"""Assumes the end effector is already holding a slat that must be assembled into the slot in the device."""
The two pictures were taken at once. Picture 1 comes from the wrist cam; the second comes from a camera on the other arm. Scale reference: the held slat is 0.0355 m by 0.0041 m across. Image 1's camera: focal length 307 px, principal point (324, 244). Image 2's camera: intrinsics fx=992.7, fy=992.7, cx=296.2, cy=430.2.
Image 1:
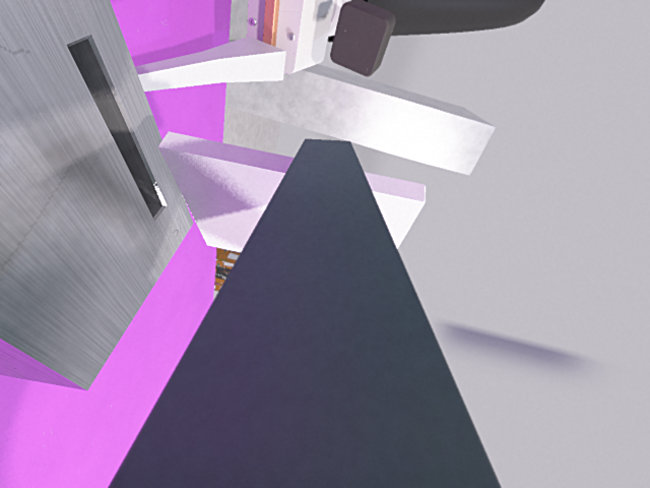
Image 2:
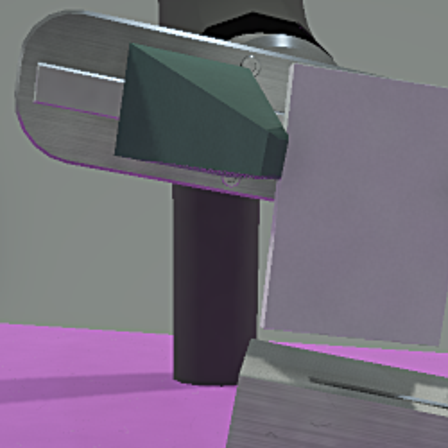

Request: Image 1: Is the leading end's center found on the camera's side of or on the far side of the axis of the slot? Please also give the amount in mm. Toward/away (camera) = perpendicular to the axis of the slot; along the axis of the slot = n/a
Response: 7.5 mm to the far side

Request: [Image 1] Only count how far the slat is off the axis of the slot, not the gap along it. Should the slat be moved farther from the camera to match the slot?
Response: No

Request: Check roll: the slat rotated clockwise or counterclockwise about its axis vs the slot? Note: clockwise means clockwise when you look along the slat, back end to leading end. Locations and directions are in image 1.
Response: counterclockwise

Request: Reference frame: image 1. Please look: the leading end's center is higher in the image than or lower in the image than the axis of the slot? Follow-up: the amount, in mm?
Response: 9.8 mm lower

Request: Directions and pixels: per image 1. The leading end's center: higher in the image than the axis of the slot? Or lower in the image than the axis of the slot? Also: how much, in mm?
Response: 9.8 mm lower

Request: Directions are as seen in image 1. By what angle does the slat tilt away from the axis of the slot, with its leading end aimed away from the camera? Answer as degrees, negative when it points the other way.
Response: -2

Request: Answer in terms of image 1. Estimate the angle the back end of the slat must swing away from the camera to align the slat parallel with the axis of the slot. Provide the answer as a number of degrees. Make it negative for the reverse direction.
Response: -2

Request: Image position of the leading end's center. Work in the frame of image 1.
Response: (191, 199)

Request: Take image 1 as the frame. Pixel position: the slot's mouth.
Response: (129, 145)

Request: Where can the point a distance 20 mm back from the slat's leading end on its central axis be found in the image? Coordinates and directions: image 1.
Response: (275, 217)

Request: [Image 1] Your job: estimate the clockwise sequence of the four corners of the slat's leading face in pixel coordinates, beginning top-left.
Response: (167, 131), (212, 232), (206, 245), (157, 146)

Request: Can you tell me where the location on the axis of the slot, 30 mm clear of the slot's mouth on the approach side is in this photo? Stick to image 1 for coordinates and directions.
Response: (272, 163)

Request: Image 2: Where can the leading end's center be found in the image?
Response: (350, 336)

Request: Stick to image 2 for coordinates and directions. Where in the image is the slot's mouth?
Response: (400, 397)

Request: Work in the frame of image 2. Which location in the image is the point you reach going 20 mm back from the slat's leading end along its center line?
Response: (364, 233)

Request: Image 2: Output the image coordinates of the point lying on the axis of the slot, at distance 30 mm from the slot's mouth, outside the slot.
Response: (435, 246)

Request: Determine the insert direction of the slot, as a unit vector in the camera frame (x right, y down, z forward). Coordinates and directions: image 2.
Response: [-0.20, 0.95, 0.23]

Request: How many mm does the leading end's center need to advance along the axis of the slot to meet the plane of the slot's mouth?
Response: 9.8 mm

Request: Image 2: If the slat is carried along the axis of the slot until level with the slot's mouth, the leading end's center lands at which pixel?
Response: (340, 384)

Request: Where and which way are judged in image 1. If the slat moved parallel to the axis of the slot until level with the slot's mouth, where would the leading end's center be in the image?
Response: (150, 194)

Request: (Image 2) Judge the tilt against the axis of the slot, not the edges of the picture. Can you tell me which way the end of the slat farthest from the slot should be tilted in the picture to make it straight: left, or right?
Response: Right
